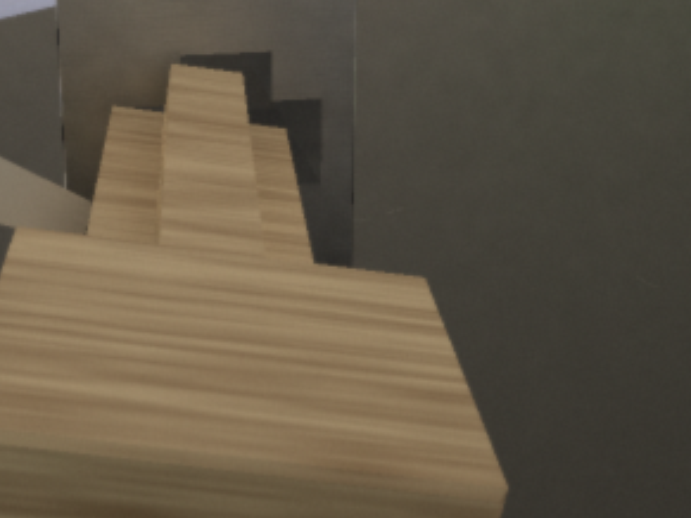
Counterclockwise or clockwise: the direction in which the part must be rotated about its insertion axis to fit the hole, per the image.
counterclockwise

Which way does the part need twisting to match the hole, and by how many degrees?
Counterclockwise, 9°

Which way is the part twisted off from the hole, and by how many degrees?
Clockwise, 9°

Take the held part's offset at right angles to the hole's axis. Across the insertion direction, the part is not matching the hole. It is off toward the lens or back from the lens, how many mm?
Toward the lens, 3 mm.

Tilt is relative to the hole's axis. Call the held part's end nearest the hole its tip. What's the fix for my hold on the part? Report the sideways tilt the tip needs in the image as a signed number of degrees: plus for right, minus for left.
-7°

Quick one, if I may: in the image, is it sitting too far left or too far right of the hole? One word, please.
left

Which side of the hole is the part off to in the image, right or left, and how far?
Left, 8 mm

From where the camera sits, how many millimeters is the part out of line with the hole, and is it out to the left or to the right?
8 mm, to the left
